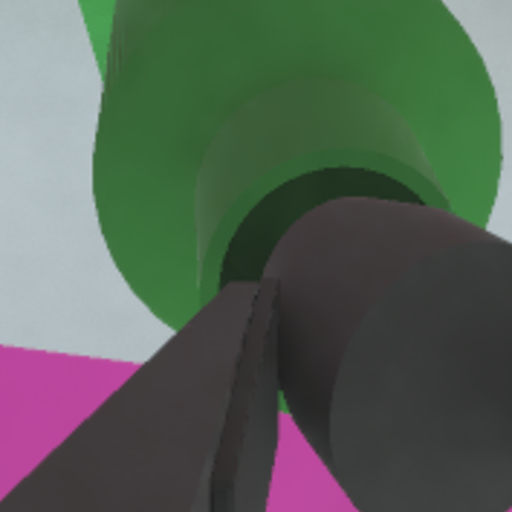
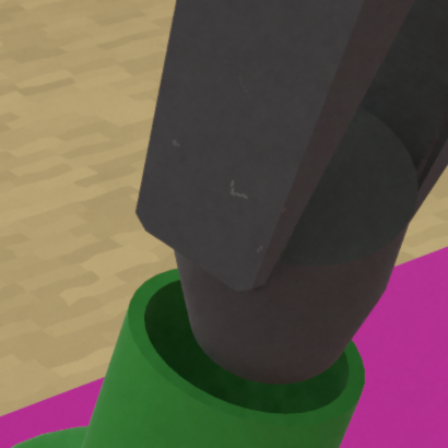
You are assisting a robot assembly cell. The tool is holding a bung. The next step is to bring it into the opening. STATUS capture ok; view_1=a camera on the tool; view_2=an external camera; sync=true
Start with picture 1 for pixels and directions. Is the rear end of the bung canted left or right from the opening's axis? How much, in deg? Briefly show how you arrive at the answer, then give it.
Leading end at (341, 287)
20 mm back along its center line: (425, 358)
If it were straight, that would be at (364, 372)
The difference has a component of 62.8 px right
At about 10.08 px/mm, that's 62.8 / 10.08 = 6.2 mm
Its rear end leans asin(6.2 / 20) = 18° that way, so its leading end points left
So: Right, 18°
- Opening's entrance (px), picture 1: (336, 283)
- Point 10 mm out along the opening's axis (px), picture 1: (347, 322)
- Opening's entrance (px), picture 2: (246, 342)
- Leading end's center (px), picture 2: (268, 319)
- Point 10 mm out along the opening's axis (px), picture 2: (269, 280)
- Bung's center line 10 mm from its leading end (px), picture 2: (278, 268)
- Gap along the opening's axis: 4.9 mm
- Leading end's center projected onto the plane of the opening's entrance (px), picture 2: (257, 349)
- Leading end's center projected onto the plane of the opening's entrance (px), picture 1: (336, 269)
